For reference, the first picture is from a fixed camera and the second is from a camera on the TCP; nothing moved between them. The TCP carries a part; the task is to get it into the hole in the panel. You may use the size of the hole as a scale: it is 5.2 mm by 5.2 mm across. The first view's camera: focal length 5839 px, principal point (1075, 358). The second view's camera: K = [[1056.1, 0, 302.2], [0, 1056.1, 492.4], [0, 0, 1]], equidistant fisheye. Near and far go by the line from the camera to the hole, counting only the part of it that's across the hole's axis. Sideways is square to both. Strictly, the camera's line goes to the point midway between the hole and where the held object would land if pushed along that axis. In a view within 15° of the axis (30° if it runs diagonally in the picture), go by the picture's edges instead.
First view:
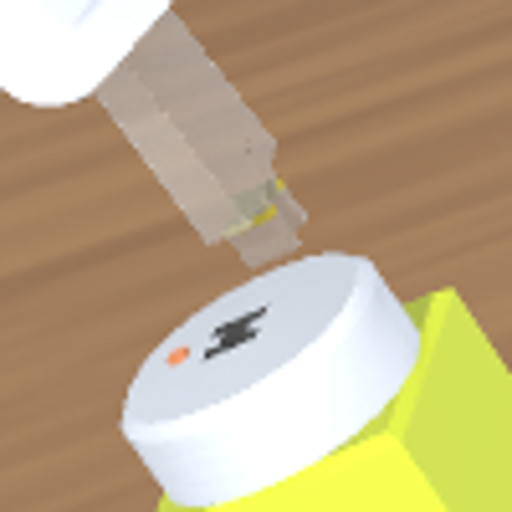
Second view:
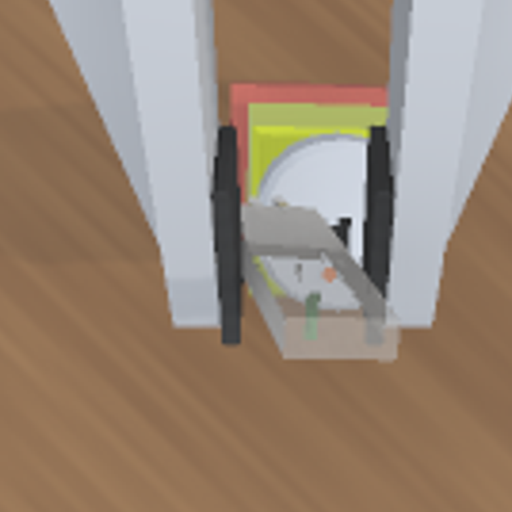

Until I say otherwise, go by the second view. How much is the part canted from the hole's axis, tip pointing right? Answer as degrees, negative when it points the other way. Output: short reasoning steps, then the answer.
Tip at (263, 213)
30 mm back along its center line: (304, 277)
If it were straight, that would be at (274, 277)
The difference has a component of 30.1 px right
At about 9.61 px/mm, that's 30.1 / 9.61 = 3.1 mm
Its rear end leans asin(3.1 / 30) = 6° that way, so its tip points left
So: -6
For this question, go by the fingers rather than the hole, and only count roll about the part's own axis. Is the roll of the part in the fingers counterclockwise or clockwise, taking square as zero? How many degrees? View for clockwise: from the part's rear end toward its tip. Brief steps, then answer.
Across its tip, its midline runs from (246, 213) to (281, 214)
Square in the fingers, that would run from (246, 214) to (281, 212)
So it's rolled about 4° clockwise
So: 4° clockwise
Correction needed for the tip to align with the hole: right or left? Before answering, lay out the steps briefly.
Tip at (263, 213), hole at (330, 235)
Gap along the axis ≈ 1.9 mm
Pushed straight in, it lands at (263, 210)
Its miss has a component of 67.5 px left
Scale that way ≈ 7.51 px/mm
Offset = 67.5 / 7.51 = 9.0 mm
So: Right
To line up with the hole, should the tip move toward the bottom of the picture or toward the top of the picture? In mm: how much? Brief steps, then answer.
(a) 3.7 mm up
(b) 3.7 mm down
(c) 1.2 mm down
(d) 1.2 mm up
Tip at (263, 213), hole at (330, 235)
Gap along the axis ≈ 1.9 mm
Pushed straight in, it lands at (263, 210)
Its miss has a component of 26.5 px toward the top of the picture
Scale that way ≈ 7.24 px/mm
Offset = 26.5 / 7.24 = 3.7 mm
So: b
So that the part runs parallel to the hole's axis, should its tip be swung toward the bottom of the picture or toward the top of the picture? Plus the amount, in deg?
0°
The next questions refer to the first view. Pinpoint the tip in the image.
(279, 242)
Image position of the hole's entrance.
(234, 333)
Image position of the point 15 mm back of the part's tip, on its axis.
(176, 107)
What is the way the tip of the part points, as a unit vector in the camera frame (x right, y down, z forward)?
[0.48, 0.71, 0.51]
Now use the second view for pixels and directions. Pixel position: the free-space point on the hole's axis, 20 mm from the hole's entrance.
(347, 277)
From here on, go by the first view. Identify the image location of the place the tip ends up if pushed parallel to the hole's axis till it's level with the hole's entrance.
(291, 260)
